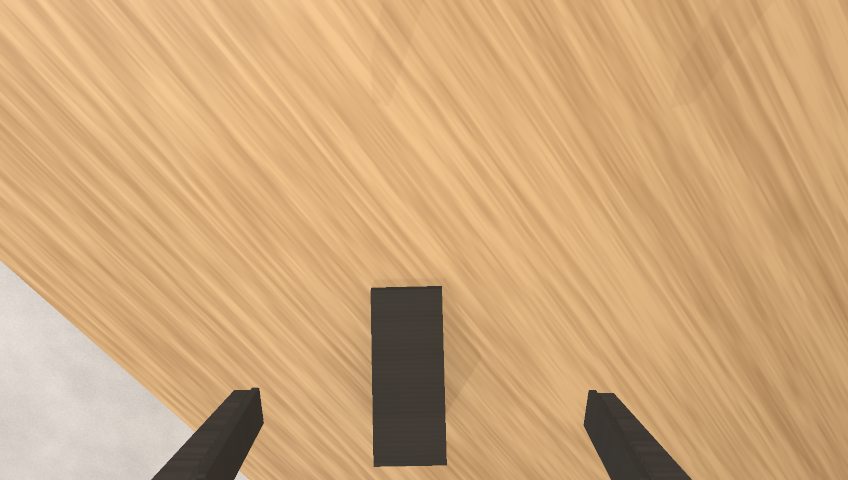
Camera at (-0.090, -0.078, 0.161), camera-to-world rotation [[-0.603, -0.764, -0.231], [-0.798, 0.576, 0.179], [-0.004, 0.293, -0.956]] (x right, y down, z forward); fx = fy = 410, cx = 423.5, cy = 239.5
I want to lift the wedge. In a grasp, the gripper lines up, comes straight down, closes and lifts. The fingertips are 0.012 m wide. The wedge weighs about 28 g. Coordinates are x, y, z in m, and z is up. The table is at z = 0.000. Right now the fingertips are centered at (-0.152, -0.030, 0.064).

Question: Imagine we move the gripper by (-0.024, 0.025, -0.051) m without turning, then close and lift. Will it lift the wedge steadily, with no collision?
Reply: Yes.
